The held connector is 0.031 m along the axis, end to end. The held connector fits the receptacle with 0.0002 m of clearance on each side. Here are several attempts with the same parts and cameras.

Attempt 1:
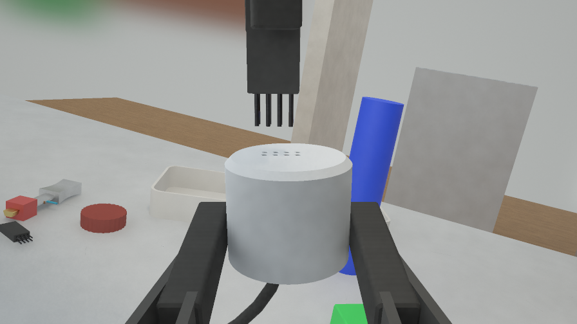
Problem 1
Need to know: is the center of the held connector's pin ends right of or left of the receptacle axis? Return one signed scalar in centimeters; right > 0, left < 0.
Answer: -0.16
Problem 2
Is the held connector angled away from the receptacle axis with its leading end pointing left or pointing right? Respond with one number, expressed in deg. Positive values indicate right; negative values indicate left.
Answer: -0.4
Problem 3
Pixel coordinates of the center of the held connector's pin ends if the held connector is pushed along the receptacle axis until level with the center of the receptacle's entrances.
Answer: x=274, y=153

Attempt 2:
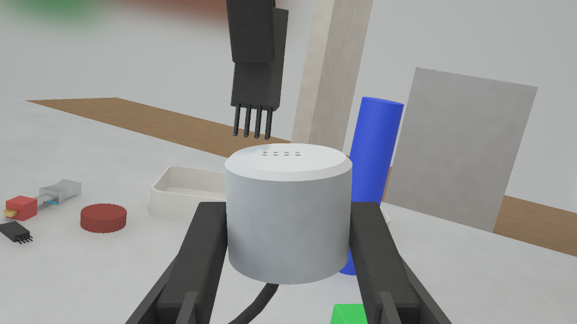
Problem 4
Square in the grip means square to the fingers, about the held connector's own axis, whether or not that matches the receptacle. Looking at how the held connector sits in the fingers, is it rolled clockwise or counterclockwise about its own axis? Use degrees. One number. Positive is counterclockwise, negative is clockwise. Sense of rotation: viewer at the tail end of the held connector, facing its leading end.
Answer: 7.6
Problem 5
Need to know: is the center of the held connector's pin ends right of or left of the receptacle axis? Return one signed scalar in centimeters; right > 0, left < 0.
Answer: -0.70
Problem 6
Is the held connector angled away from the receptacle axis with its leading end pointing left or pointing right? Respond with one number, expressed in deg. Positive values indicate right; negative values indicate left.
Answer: -6.3
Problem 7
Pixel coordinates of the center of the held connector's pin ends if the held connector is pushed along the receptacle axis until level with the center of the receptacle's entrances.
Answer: x=251, y=150

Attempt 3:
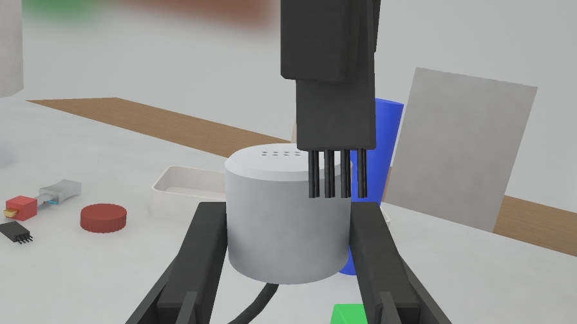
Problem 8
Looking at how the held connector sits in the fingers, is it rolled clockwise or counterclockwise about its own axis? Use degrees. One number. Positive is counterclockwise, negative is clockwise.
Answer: 2.5
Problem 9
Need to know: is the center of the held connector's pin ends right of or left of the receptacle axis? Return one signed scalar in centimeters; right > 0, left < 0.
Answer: 1.06
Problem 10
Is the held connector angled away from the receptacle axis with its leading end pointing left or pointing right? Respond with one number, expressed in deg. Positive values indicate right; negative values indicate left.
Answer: 1.5
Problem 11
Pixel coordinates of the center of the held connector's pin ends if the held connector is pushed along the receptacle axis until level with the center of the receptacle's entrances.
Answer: x=337, y=204

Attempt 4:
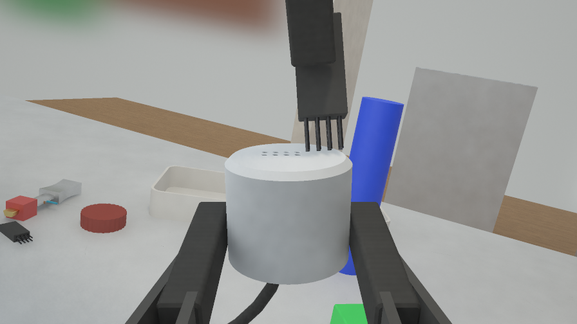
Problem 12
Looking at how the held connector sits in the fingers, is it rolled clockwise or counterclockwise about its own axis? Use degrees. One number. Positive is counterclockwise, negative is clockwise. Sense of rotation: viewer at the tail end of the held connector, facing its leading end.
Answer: 6.4
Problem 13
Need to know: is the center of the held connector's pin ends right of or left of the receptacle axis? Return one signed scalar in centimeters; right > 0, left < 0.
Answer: 0.99
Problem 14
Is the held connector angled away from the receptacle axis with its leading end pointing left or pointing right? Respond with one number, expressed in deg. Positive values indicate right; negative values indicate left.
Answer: 3.9
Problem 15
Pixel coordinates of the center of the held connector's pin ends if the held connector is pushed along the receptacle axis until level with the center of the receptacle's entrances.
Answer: x=324, y=154

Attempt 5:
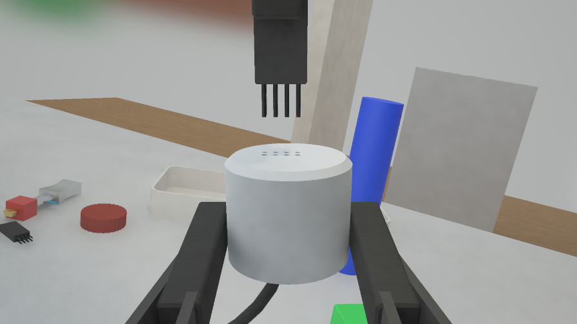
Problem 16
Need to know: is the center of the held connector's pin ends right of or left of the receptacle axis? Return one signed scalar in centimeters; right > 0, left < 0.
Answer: 0.00
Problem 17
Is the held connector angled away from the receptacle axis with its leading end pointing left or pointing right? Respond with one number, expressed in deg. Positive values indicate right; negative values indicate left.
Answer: 0.0
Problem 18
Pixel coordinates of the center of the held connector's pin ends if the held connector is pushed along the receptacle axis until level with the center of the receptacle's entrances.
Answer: x=281, y=153

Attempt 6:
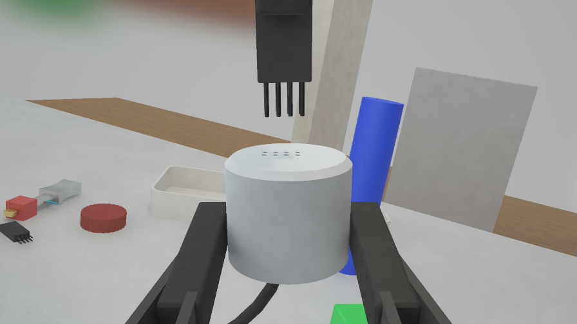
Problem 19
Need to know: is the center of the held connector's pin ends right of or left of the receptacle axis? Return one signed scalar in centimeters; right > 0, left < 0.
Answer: 0.06
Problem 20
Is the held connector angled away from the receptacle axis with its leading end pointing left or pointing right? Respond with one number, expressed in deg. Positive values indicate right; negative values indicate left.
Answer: 0.5
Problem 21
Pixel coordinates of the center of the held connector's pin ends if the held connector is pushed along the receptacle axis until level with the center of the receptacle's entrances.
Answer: x=284, y=156

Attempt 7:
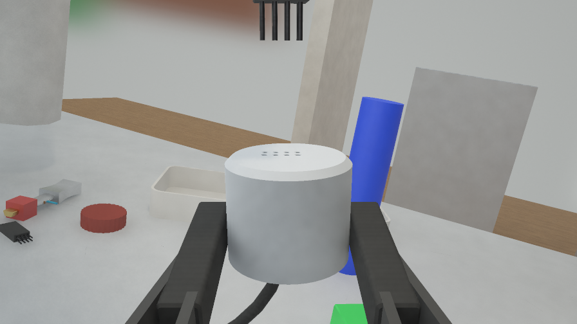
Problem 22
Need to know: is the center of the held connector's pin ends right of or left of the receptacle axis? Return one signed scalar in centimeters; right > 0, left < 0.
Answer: 0.00
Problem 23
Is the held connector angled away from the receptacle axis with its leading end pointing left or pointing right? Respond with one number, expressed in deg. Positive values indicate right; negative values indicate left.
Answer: 0.0
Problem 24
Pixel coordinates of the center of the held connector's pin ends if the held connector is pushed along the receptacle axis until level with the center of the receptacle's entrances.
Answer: x=281, y=158

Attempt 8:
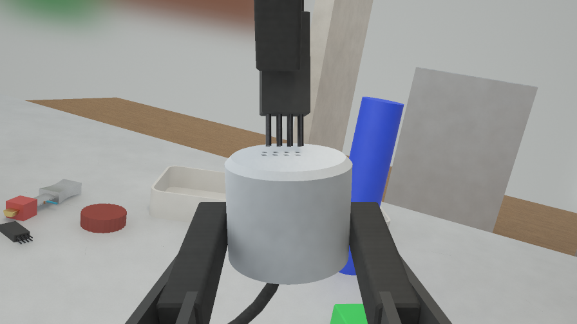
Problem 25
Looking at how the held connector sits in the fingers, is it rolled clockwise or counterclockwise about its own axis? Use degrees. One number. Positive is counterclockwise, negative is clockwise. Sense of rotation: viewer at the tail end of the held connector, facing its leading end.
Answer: 13.4
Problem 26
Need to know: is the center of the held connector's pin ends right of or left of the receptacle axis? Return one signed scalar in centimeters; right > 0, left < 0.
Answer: 0.07
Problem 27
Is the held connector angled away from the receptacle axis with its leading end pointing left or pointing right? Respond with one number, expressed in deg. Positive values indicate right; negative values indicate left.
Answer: 0.1
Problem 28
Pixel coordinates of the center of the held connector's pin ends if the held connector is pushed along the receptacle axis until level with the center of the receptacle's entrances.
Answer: x=284, y=151
